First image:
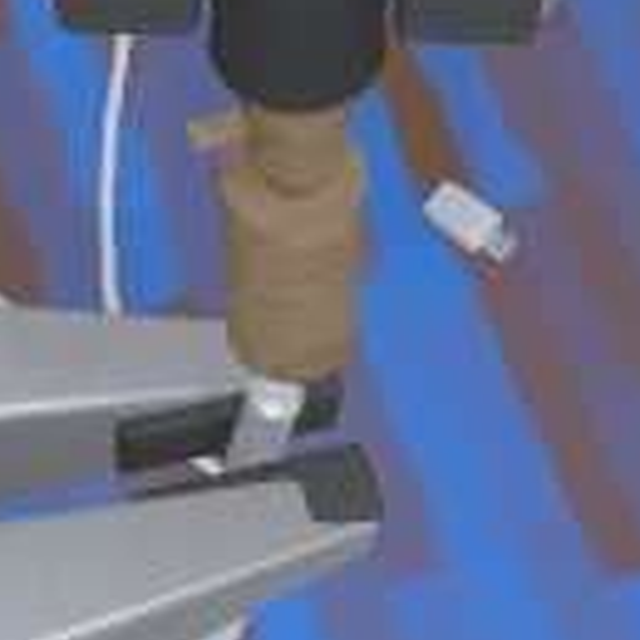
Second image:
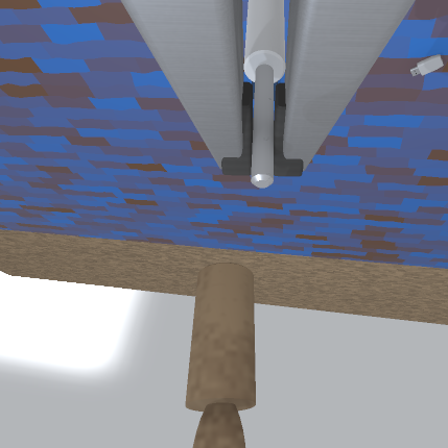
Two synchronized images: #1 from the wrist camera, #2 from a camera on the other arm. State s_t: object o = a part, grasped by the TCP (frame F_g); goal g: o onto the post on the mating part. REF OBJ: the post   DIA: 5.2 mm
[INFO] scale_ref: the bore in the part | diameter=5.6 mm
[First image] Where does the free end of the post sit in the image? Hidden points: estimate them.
(278,389)

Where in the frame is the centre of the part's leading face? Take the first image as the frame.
(290,328)

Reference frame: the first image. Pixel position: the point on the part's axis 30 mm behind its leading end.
(296,91)

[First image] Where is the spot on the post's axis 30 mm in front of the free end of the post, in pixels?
(344,211)

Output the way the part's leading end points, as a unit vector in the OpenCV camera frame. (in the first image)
[-0.04, 0.57, 0.82]

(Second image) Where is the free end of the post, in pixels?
(262,184)

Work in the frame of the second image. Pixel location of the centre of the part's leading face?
(225,275)

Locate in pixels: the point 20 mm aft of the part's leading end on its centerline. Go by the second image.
(221,398)

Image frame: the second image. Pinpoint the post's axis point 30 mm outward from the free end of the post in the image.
(259,317)

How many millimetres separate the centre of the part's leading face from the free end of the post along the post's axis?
24 mm

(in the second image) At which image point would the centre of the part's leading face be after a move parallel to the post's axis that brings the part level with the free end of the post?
(233,170)

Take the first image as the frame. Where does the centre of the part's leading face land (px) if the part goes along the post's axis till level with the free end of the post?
(243,459)

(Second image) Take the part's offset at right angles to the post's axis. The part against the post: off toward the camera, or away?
toward the camera

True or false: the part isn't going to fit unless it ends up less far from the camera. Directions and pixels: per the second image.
False

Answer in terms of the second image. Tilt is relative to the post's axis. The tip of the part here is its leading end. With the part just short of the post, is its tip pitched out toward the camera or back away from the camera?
Back away from the camera

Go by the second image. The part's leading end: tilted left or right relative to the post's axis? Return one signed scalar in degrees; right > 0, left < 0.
-2

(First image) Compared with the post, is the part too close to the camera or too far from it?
Too close

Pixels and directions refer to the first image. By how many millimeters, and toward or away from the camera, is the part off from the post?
8 mm toward the camera.
